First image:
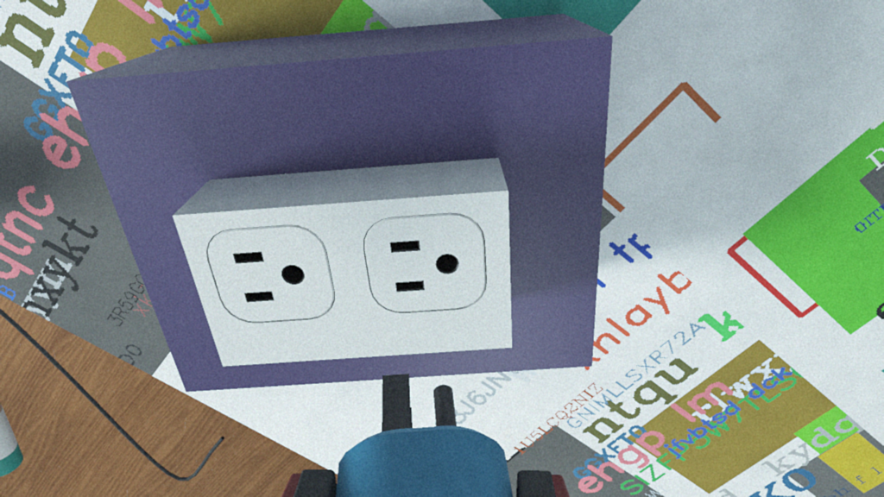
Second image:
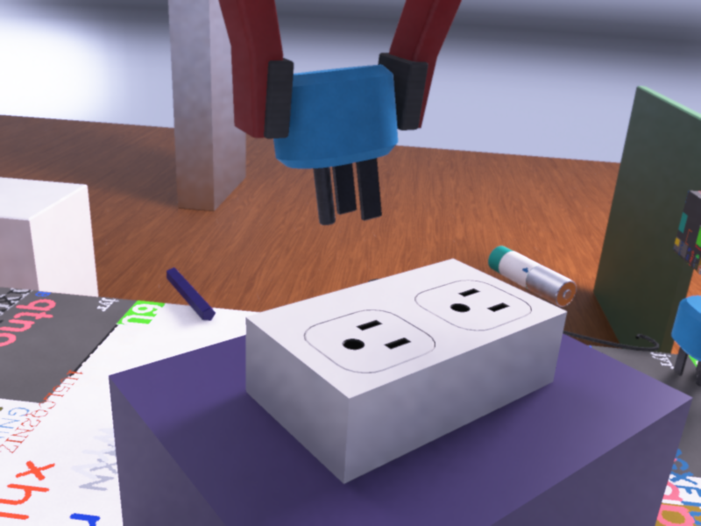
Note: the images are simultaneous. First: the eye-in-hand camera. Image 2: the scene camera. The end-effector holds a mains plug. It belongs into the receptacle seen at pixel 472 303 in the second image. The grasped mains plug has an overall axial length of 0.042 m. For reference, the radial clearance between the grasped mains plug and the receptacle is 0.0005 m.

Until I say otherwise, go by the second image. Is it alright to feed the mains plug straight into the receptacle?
No. Tilt the mains plug's rear end 9° to the right and 5° nearer to the camera, pivoting on its tip. Turn it 3° anticlockwise, as seen from its rear end. Shift the mains plug 41 mm to the right and 16 mm further from the camera. Then guide it straight in.
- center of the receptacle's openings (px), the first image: x=272, y=276
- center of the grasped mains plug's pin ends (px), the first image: x=418, y=391
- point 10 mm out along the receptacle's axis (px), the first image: x=261, y=295
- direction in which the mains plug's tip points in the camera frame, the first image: [-0.08, -0.60, 0.79]
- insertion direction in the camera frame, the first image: [0.00, -0.47, 0.88]
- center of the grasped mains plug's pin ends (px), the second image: x=344, y=219
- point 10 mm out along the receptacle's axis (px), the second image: x=476, y=275
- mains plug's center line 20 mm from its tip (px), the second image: x=337, y=150
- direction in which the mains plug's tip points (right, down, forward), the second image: [0.10, 0.95, 0.30]
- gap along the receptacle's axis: 30 mm
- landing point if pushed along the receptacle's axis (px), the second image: x=339, y=311
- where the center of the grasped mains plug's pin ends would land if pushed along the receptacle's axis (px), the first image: x=422, y=319

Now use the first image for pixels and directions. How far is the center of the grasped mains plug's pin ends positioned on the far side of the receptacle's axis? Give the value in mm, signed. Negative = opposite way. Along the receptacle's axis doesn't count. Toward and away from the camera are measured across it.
2
